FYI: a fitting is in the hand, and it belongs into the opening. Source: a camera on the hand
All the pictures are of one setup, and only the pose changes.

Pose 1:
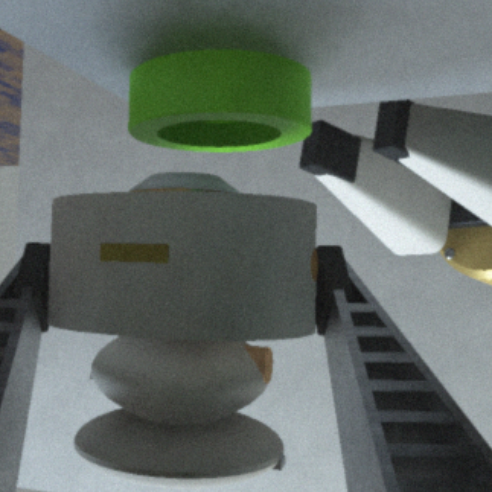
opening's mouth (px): (218, 134)
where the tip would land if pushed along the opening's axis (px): (186, 127)
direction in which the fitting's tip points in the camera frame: [0.03, -1.00, 0.07]
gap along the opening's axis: 11 mm

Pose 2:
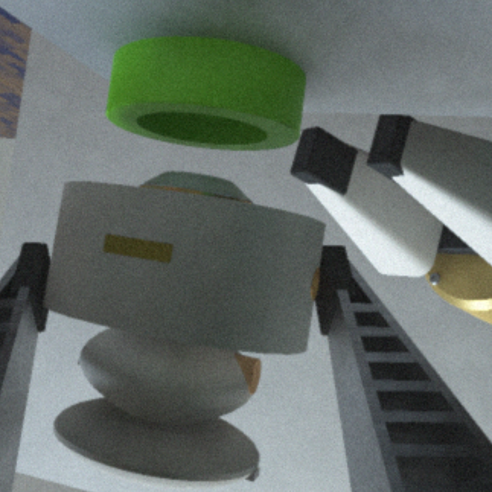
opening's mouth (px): (201, 129)
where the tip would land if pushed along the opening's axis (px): (204, 132)
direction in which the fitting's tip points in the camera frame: [0.16, -0.99, 0.05]
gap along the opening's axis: 11 mm

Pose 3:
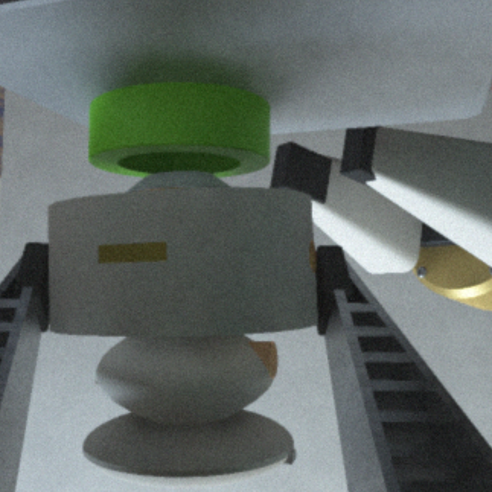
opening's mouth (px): (179, 164)
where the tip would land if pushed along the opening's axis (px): (179, 158)
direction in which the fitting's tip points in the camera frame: [-0.03, -1.00, 0.09]
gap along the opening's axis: 4 mm

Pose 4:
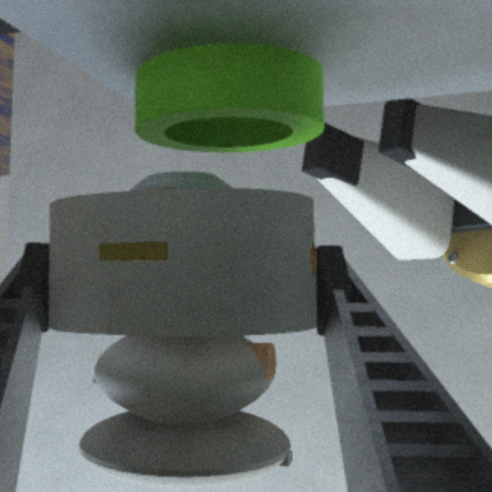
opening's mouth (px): (227, 133)
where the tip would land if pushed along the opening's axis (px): (181, 131)
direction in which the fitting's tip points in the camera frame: [-0.01, -1.00, 0.09]
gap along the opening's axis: 10 mm

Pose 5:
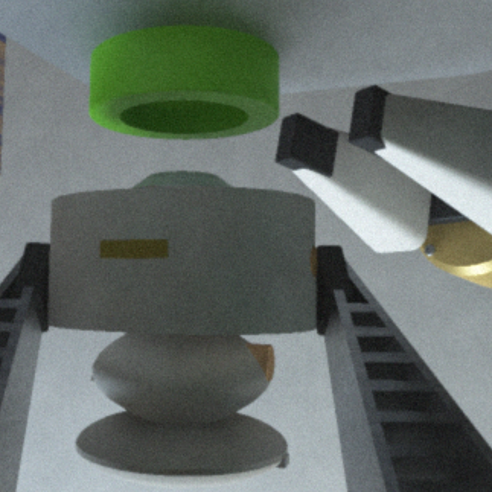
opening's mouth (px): (184, 118)
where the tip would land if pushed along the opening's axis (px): (184, 118)
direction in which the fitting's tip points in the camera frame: [0.01, -0.99, 0.10]
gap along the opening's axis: 14 mm

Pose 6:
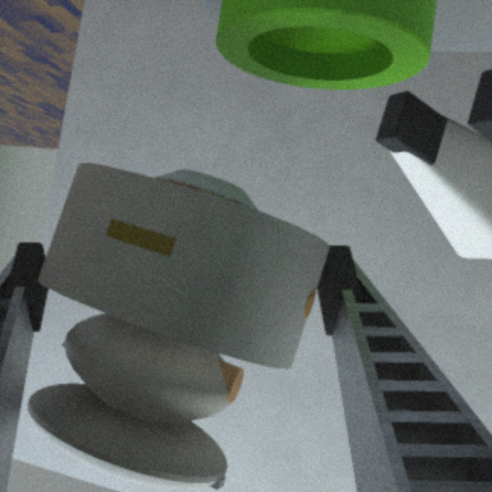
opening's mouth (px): (318, 56)
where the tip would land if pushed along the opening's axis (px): (229, 65)
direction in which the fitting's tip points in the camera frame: [0.32, -0.95, 0.07]
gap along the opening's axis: 27 mm

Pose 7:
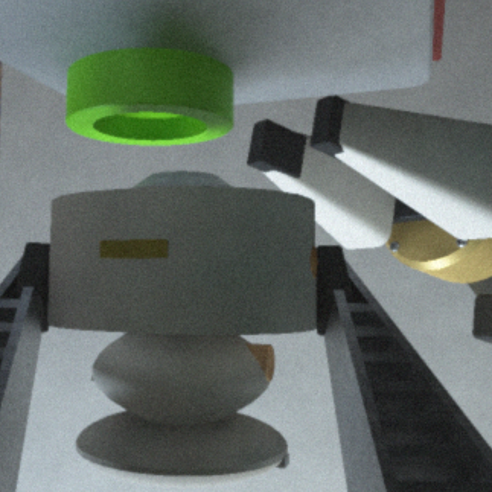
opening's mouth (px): (150, 127)
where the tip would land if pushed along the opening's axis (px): (184, 107)
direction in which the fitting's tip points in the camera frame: [0.01, -0.99, 0.10]
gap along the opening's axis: 16 mm

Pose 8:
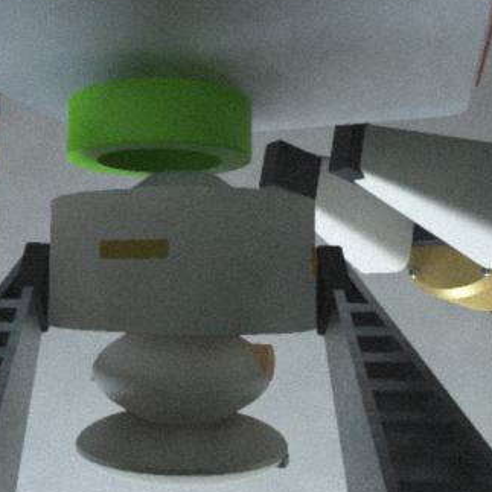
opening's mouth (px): (159, 161)
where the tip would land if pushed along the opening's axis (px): (183, 158)
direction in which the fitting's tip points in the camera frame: [0.01, -0.99, 0.10]
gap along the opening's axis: 4 mm
